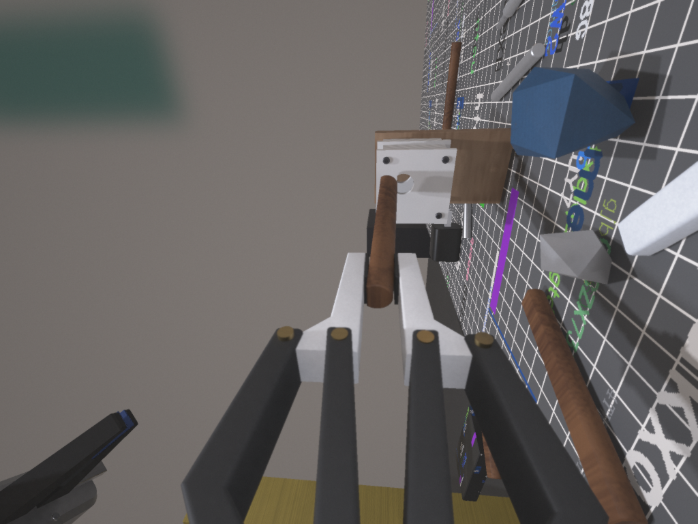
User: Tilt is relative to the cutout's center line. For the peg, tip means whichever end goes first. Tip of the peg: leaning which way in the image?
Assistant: Right

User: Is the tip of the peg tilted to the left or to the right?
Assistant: The tip is tilted to the right.

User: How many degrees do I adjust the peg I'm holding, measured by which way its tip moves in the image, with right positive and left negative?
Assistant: -3°

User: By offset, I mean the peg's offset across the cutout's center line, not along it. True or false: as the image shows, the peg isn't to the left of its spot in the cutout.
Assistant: False

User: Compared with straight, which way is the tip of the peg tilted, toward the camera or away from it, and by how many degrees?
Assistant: Toward the camera, 6°

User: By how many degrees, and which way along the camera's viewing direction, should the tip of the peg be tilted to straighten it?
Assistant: 6° away from the camera

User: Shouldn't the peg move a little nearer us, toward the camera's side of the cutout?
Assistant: No

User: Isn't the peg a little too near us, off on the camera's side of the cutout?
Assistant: Yes
